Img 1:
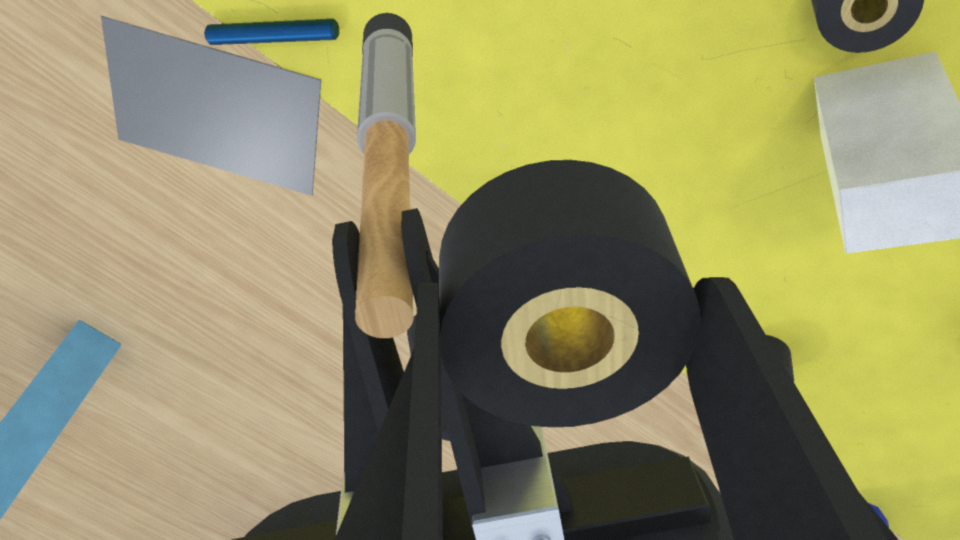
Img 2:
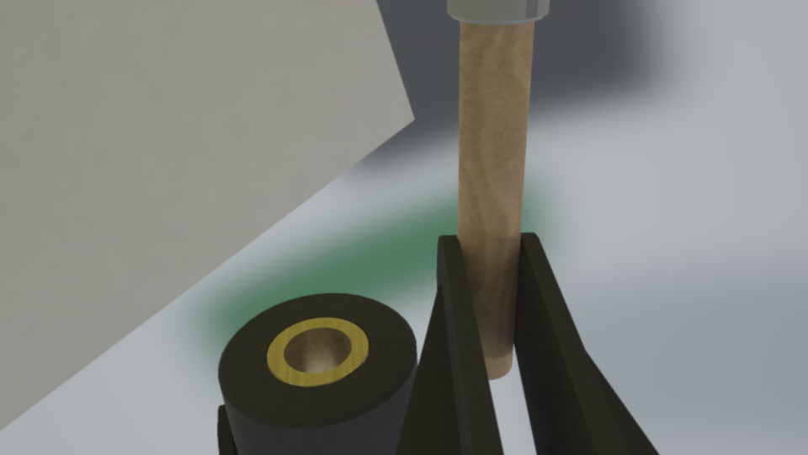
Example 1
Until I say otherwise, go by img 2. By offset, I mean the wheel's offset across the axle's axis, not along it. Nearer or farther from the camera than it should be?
farther

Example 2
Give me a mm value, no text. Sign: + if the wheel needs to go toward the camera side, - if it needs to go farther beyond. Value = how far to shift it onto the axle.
7.1

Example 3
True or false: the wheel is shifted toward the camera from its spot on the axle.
False

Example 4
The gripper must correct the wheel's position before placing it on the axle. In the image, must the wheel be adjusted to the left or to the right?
To the right

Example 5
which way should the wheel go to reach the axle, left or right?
right

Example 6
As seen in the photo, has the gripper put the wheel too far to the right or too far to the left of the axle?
It has put it too far to the left.

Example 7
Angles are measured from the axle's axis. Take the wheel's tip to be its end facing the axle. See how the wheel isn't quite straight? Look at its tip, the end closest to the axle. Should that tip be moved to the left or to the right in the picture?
Right

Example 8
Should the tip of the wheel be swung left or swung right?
It should be swung right.

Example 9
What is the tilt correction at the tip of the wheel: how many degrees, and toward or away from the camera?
2° away from the camera

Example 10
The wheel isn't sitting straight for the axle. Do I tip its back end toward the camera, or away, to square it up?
Toward

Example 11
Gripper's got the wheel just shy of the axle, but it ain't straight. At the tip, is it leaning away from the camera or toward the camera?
Toward
